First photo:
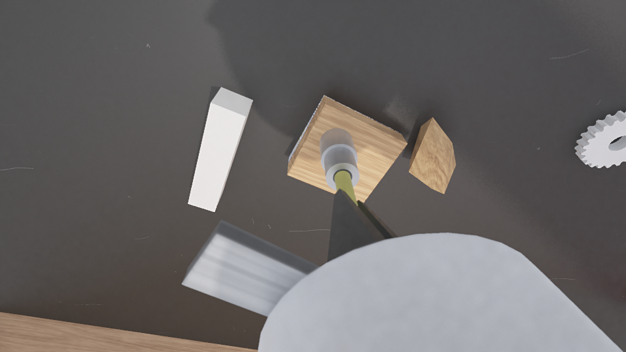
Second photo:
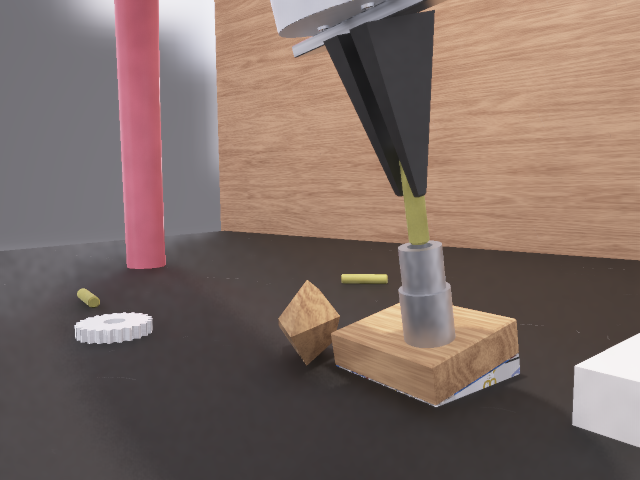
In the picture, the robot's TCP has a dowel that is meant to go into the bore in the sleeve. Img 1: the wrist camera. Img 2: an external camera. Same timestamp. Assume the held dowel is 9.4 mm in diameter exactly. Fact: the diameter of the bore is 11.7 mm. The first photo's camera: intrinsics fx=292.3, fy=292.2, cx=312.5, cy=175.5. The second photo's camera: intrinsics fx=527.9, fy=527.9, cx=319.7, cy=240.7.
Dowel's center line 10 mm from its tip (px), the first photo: (344, 186)
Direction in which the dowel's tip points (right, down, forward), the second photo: [0.15, 0.97, 0.19]
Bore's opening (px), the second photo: (419, 245)
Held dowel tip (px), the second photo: (419, 243)
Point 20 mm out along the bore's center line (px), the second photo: (415, 203)
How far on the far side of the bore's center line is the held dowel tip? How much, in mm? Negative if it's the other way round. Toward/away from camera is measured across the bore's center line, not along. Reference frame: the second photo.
-2
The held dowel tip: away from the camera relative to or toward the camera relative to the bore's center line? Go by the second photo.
Toward
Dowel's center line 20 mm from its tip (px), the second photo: (414, 200)
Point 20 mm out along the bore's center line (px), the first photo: (346, 197)
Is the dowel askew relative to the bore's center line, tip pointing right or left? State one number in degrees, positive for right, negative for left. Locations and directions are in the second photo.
+1
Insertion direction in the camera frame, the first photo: [-0.02, -0.54, 0.84]
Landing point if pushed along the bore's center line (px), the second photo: (419, 246)
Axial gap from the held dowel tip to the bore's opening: 2 mm
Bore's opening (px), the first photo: (342, 177)
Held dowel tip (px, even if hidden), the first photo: (342, 176)
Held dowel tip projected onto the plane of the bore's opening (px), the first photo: (341, 174)
